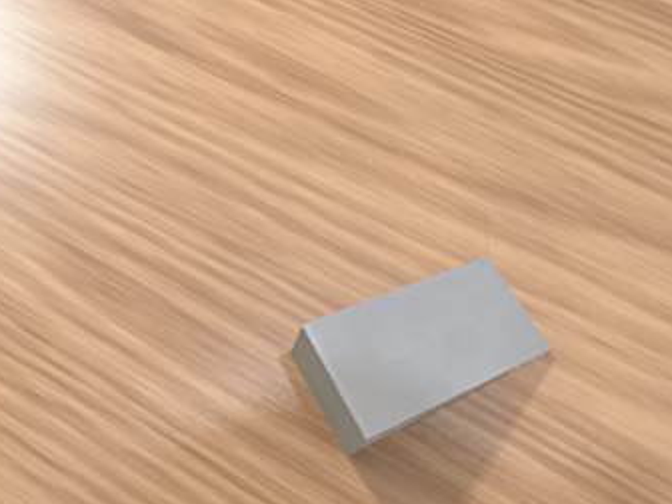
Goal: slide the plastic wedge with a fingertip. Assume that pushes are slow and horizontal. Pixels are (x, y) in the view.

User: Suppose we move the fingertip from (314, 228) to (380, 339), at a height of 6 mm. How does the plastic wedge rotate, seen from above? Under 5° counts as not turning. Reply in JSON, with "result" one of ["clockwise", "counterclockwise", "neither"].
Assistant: {"result": "neither"}
